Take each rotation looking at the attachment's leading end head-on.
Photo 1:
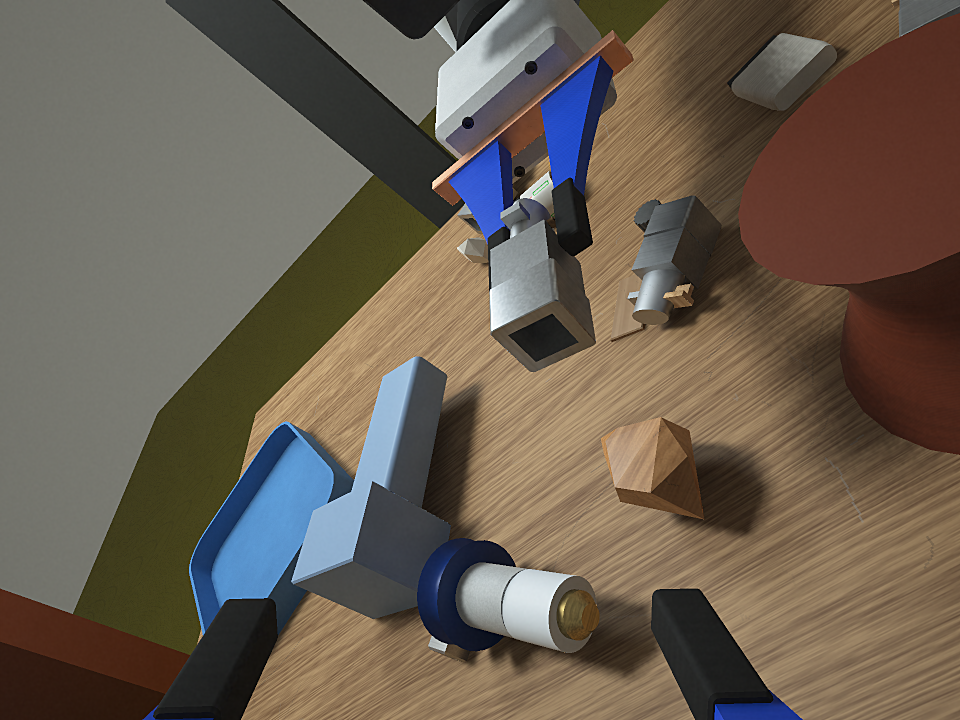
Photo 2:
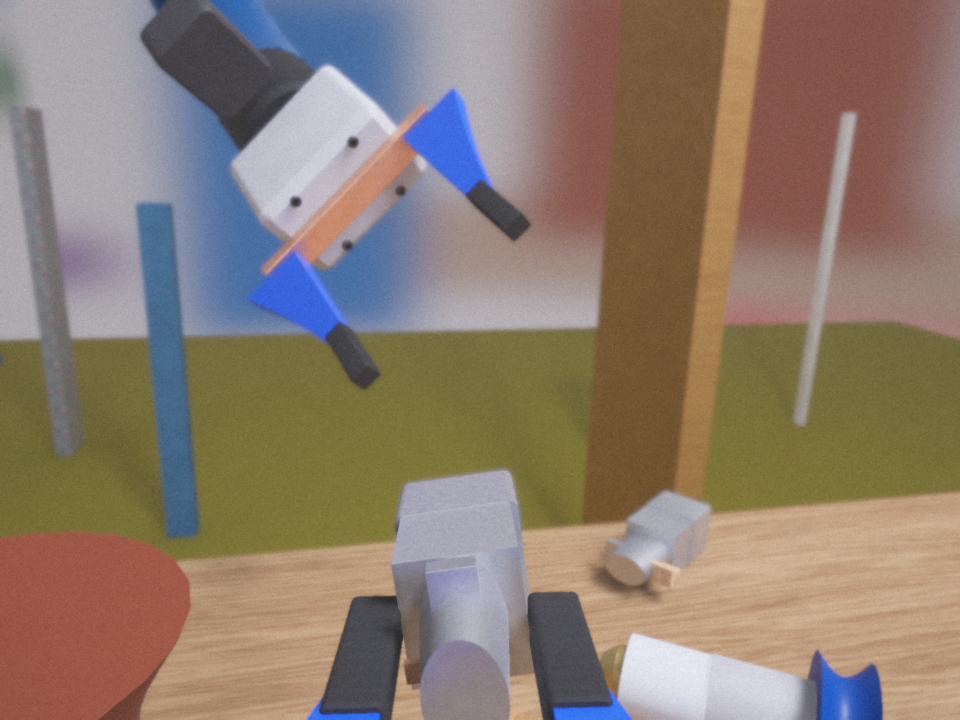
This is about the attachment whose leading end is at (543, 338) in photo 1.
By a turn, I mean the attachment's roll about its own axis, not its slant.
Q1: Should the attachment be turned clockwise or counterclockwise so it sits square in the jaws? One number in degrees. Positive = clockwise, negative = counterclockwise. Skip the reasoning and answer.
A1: -7

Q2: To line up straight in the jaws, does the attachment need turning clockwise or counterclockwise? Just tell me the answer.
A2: counterclockwise

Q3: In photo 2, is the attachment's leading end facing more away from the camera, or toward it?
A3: away
